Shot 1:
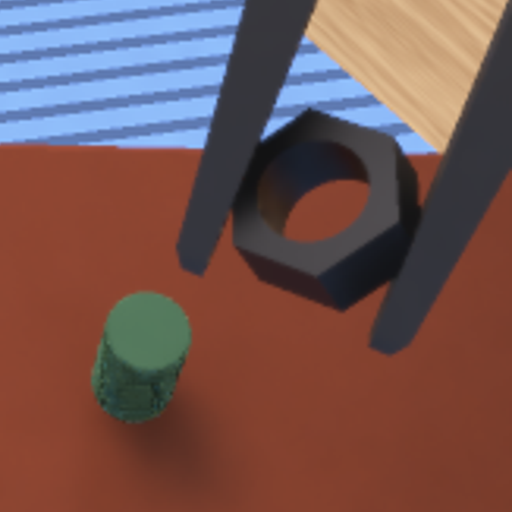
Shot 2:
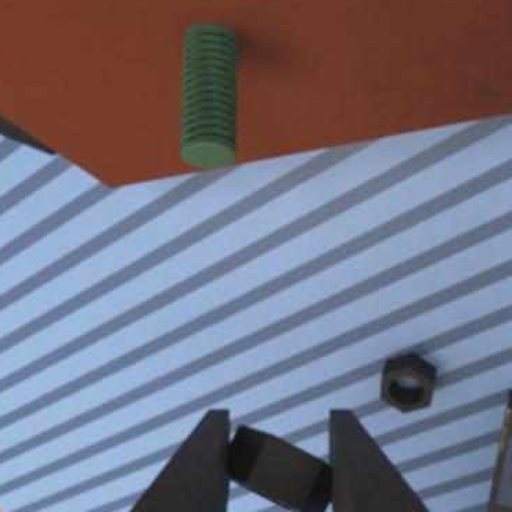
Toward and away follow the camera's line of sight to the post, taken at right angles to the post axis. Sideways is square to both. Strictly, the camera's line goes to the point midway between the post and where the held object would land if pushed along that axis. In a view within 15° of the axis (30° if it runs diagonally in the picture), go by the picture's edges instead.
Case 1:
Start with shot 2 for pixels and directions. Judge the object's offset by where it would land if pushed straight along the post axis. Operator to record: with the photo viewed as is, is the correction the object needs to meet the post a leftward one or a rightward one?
Leftward
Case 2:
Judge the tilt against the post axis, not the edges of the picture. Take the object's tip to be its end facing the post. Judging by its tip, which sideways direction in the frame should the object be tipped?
Left
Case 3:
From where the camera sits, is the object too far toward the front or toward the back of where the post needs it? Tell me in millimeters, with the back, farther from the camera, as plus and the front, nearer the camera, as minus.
-2 mm
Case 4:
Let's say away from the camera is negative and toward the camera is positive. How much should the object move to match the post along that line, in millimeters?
-2 mm
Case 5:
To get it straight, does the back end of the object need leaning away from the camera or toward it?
Toward the camera
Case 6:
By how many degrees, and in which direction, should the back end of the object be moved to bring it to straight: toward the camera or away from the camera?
2.1°, toward the camera
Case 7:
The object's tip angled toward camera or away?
toward
